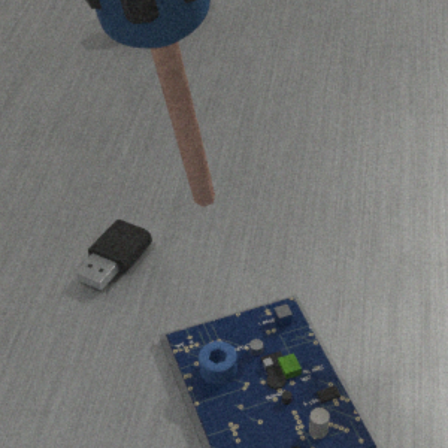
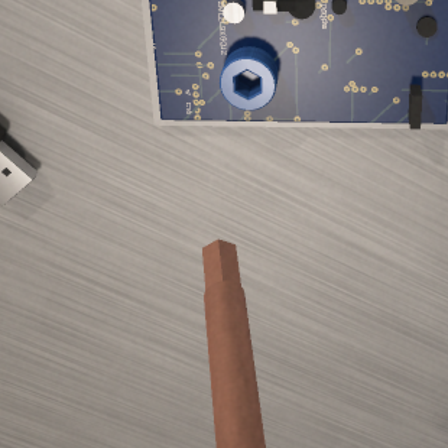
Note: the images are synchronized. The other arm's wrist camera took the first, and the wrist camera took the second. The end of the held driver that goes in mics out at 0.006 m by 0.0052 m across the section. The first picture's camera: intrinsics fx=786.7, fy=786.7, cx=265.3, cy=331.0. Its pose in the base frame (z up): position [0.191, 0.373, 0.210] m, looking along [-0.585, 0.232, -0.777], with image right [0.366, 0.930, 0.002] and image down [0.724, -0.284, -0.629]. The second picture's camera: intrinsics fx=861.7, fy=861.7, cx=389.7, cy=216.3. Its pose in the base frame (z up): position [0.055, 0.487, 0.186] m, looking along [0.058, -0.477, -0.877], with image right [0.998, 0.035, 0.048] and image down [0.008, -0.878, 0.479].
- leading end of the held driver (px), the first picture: x=204, y=198
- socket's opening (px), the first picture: x=217, y=355
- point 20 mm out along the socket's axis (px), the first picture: x=214, y=317
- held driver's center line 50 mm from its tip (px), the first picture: x=168, y=60
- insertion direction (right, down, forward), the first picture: [0.00, 0.63, 0.78]
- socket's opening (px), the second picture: x=247, y=84
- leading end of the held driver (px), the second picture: x=219, y=252
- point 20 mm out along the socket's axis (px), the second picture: x=238, y=117
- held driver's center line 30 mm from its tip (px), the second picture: x=235, y=400
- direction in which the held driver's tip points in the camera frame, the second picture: [-0.22, -0.61, 0.76]
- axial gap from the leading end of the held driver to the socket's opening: 72.9 mm
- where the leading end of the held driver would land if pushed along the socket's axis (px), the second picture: x=259, y=89
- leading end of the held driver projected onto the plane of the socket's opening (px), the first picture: x=217, y=362
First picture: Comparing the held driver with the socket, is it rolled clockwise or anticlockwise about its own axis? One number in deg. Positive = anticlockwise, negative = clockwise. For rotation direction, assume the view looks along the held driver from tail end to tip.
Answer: 1
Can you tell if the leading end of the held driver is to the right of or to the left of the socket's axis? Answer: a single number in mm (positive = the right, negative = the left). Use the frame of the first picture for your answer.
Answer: -0.2
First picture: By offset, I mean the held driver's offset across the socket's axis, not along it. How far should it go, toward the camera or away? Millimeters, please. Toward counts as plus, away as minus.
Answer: -2.8 mm
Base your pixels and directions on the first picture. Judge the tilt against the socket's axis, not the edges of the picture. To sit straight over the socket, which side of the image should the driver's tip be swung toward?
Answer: Left
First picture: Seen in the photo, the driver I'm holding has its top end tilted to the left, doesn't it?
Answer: Yes
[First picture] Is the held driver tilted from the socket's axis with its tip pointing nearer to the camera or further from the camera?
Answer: further
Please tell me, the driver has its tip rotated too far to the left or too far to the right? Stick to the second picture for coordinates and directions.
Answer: Too far to the left.
